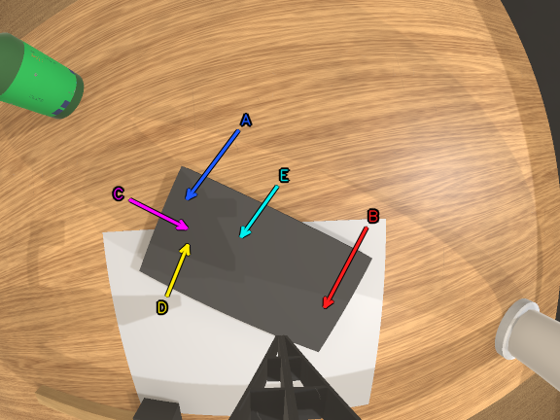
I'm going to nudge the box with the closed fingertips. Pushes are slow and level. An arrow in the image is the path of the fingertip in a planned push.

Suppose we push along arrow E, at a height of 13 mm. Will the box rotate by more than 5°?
Yes.
